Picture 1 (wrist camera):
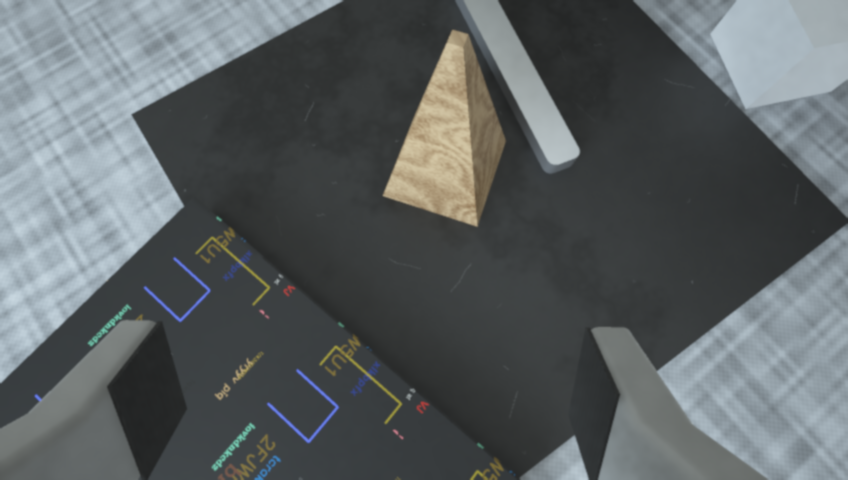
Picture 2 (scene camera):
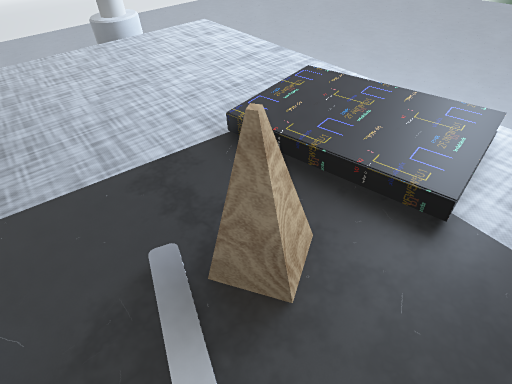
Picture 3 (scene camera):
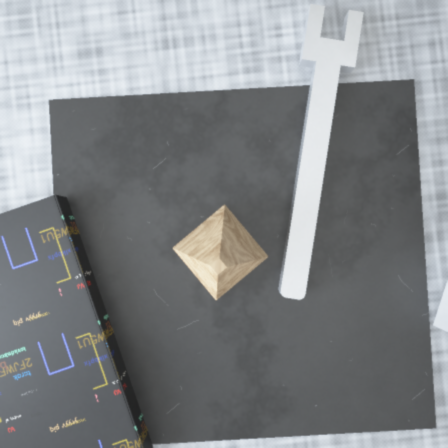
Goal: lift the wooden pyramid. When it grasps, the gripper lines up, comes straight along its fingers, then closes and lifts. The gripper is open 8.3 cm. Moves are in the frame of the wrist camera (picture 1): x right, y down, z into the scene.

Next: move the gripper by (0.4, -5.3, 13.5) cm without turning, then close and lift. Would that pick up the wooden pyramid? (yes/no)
no

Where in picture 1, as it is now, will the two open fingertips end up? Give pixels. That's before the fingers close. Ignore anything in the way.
(324, 184) and (498, 186)
